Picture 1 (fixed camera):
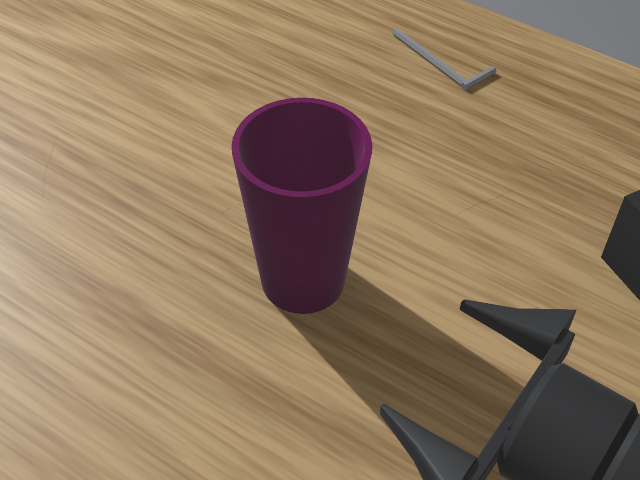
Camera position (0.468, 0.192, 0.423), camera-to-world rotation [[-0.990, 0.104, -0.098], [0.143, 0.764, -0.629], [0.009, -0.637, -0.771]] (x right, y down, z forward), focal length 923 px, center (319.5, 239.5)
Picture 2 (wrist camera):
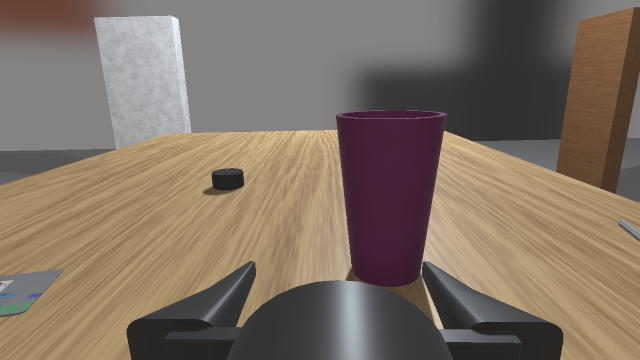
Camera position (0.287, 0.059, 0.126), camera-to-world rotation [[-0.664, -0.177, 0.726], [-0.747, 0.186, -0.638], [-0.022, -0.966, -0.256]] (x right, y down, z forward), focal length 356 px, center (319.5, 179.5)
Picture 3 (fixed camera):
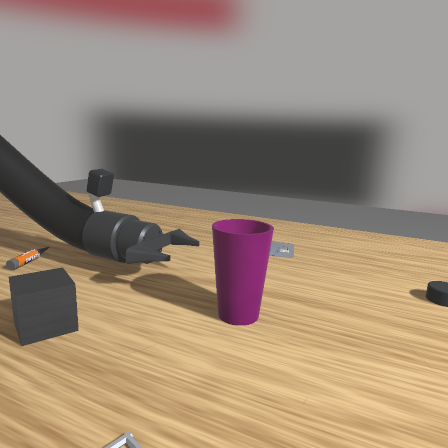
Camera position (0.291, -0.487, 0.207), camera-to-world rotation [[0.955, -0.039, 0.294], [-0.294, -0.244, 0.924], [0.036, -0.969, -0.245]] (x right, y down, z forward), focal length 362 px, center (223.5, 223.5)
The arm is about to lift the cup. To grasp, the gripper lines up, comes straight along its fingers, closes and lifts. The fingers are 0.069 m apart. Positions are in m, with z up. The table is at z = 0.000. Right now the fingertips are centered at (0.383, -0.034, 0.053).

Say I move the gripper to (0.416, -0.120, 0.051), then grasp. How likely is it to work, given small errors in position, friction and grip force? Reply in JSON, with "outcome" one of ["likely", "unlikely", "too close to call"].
{"outcome": "too close to call"}

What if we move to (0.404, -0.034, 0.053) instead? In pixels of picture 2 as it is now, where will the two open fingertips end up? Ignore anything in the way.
(231, 252) and (382, 252)

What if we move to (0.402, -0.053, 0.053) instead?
(267, 241) and (409, 241)
